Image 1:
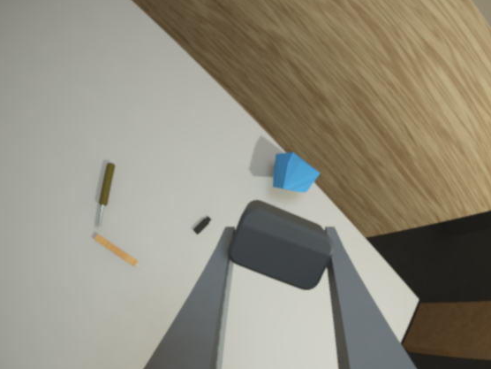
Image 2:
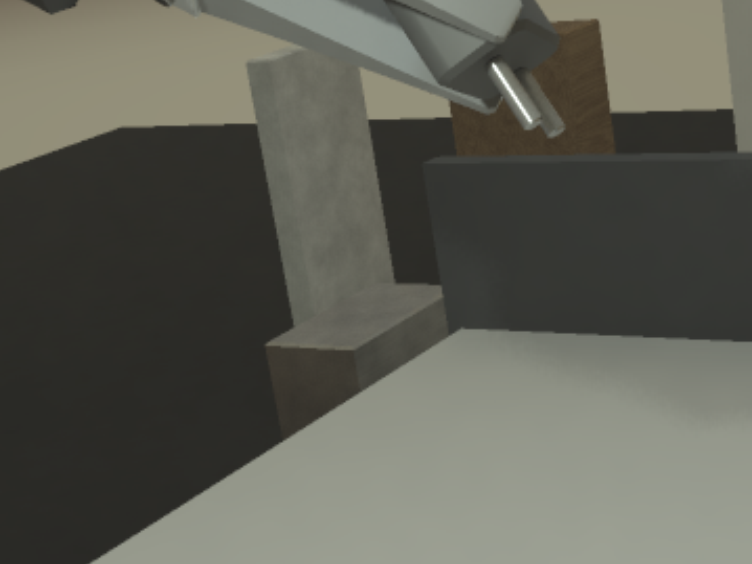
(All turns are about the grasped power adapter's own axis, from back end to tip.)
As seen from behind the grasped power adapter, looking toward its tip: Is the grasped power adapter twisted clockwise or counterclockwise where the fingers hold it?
Clockwise
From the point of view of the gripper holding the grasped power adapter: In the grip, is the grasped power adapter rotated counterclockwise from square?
No
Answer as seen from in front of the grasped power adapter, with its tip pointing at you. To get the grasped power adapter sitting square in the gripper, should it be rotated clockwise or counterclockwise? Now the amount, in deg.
22.8° clockwise
